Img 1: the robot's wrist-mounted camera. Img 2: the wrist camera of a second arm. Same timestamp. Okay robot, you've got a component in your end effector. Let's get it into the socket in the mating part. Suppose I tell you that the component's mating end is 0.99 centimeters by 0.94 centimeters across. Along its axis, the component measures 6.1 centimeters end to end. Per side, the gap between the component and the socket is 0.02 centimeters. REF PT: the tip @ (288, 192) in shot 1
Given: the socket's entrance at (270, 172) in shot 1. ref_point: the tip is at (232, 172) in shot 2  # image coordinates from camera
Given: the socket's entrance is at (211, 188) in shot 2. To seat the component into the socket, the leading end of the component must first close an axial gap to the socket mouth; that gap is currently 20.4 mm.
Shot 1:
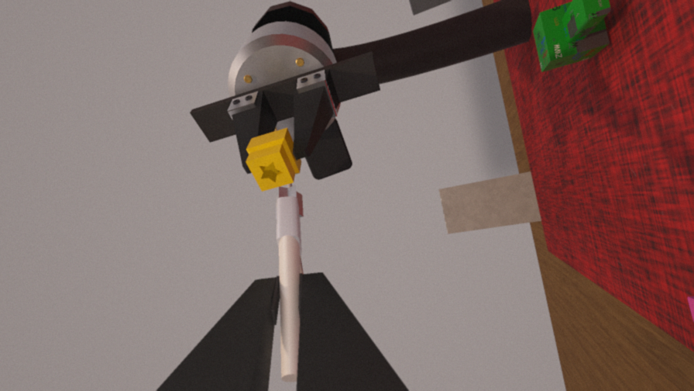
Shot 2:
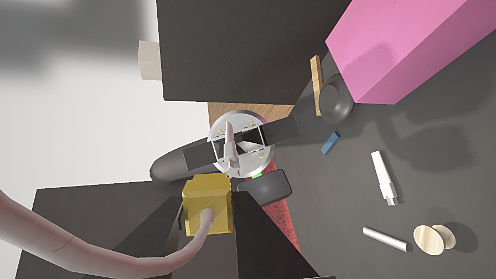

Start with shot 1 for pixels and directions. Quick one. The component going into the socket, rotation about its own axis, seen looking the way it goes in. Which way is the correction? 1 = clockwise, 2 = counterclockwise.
2
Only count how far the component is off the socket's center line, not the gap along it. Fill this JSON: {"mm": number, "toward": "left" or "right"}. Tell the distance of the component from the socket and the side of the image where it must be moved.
{"mm": 9, "toward": "left"}
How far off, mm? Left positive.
-9 mm
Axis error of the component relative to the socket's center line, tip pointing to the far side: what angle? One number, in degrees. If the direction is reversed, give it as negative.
-14
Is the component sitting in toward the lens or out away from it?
in
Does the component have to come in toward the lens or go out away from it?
out
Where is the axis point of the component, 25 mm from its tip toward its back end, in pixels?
(289, 251)
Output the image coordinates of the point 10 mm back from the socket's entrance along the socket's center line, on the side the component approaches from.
(266, 184)
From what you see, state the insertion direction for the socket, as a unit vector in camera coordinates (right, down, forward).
[-0.05, -0.56, 0.83]
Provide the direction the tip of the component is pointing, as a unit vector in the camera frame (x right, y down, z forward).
[-0.13, -0.77, 0.63]
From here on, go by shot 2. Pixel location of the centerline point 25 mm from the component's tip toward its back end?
(231, 149)
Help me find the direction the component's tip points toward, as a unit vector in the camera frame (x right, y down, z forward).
[0.10, 0.48, -0.87]
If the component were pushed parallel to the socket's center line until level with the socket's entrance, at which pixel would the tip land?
(233, 186)
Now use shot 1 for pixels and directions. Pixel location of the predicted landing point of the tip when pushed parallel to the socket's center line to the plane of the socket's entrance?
(293, 166)
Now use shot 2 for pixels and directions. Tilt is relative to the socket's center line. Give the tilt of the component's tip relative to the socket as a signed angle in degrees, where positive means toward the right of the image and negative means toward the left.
+2°
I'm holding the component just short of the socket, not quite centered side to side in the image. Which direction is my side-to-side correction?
Leftward.
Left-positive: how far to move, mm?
11 mm
